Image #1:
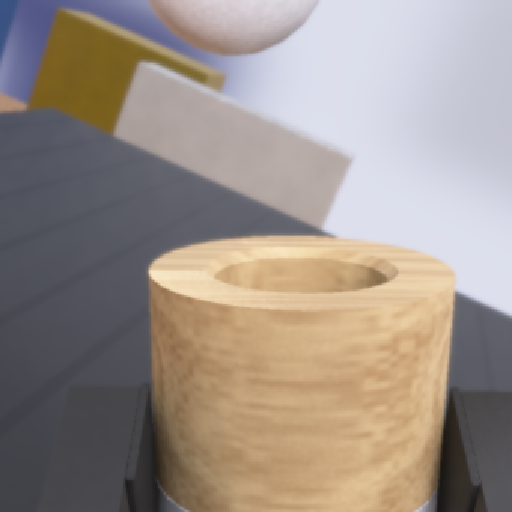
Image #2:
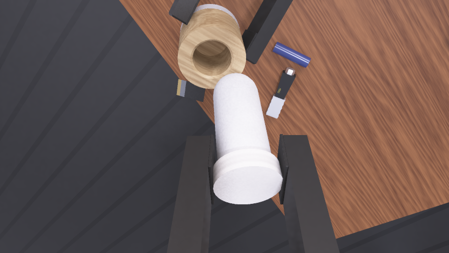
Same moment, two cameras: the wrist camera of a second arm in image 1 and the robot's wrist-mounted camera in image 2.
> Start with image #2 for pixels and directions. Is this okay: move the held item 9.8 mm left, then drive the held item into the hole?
Not yet. Tilt the held item's tail end 7° towards the camera, pivoting on its tip. Then make that move, and slide it straight in.
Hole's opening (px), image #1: (301, 267)
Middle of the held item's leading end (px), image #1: (239, 53)
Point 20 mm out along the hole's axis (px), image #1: (305, 102)
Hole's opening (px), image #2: (212, 59)
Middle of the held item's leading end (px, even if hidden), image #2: (233, 81)
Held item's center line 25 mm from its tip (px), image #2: (238, 118)
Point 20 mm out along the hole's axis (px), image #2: (213, 78)
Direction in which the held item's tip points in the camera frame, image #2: [-0.07, -0.73, 0.68]
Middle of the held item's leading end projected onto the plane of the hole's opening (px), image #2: (229, 57)
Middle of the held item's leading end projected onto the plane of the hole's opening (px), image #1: (239, 279)
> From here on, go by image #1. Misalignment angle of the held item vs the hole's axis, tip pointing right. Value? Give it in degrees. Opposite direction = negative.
+4
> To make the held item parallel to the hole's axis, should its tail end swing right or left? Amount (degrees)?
4° right
